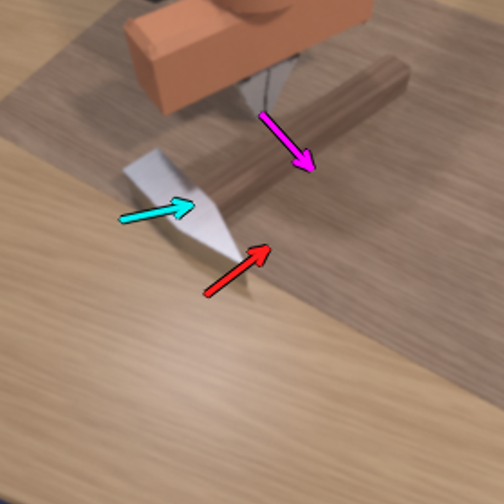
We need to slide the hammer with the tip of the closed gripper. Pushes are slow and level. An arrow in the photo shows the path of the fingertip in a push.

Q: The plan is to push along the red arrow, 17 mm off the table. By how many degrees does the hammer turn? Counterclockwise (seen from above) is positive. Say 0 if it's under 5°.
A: 21
